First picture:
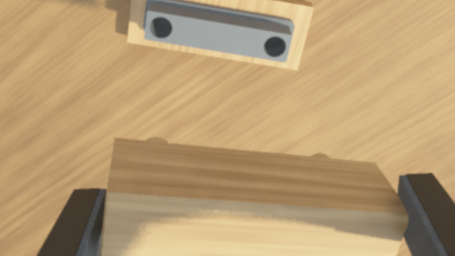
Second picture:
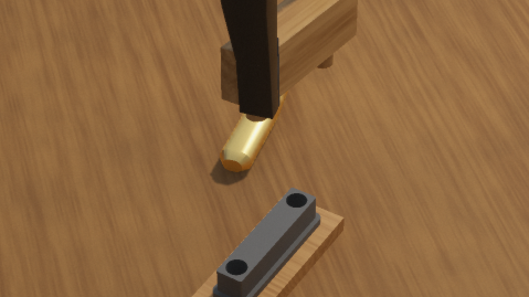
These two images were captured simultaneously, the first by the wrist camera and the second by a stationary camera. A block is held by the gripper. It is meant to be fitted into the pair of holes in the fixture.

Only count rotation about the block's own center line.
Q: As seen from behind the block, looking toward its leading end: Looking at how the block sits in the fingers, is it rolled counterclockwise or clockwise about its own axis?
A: Clockwise
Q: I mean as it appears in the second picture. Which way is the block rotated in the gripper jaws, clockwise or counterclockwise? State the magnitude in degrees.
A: 14° clockwise
